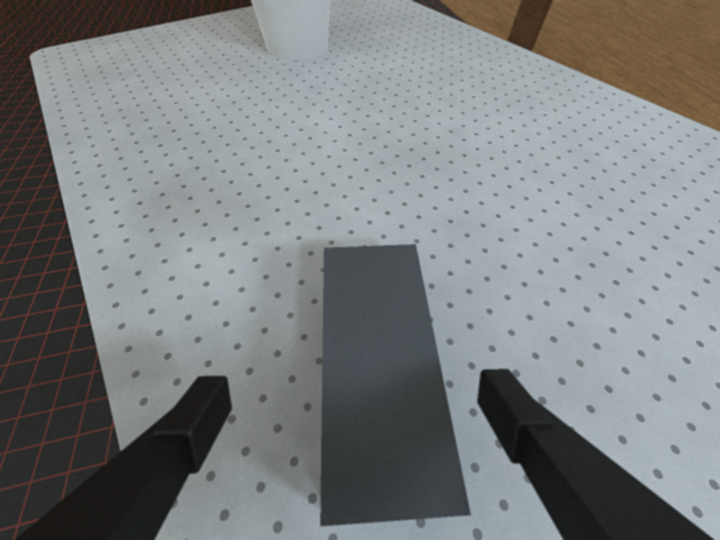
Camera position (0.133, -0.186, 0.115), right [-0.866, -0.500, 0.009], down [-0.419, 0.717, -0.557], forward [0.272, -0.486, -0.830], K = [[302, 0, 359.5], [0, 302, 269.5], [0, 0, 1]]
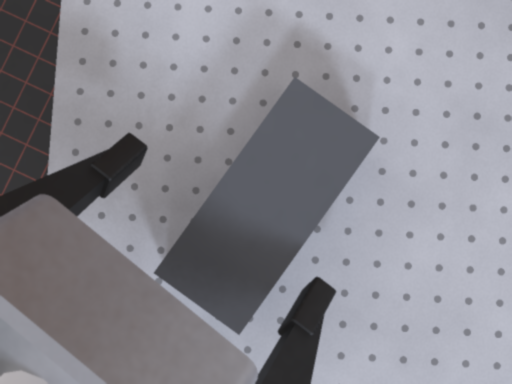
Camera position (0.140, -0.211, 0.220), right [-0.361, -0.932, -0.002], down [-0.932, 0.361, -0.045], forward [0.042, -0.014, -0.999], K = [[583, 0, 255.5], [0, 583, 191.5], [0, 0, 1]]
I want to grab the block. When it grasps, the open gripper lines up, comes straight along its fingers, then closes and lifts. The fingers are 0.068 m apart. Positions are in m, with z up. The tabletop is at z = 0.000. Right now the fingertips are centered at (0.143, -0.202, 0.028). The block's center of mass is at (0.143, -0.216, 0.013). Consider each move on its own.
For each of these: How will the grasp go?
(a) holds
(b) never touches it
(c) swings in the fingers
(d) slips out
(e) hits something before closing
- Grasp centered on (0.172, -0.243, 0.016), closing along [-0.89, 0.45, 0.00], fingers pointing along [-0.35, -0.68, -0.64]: e
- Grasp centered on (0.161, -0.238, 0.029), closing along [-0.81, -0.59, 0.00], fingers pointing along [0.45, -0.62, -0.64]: d
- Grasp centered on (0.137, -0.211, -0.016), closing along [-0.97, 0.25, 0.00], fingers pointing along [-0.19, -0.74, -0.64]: e
